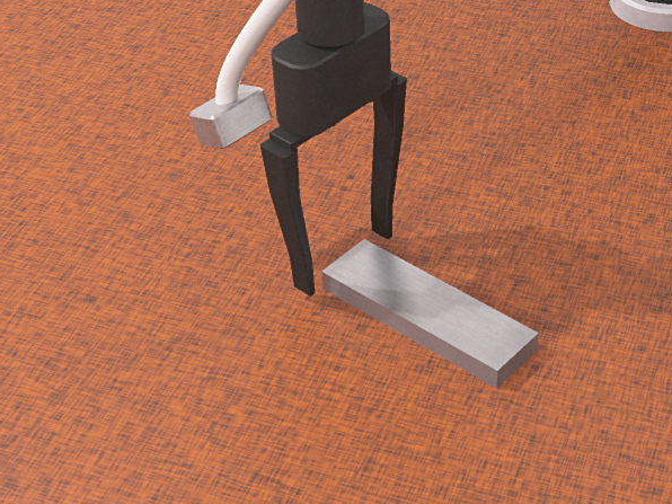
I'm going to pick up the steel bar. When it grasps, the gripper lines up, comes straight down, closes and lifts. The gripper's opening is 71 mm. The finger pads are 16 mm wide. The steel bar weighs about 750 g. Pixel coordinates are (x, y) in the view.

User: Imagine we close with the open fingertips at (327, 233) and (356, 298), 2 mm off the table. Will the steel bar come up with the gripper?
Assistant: No.
